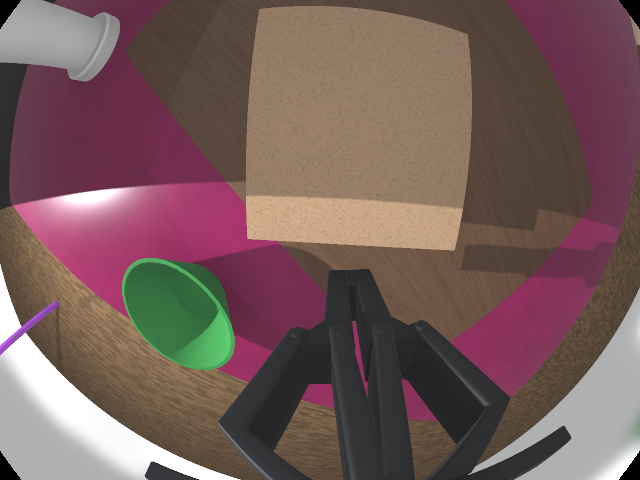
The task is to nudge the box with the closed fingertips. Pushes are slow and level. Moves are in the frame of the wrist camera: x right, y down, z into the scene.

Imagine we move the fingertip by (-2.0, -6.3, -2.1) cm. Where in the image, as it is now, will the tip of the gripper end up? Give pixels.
(313, 168)

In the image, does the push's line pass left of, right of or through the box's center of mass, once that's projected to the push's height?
Left of it

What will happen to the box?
It slides, and turns clockwise by about 15° (seen from above).
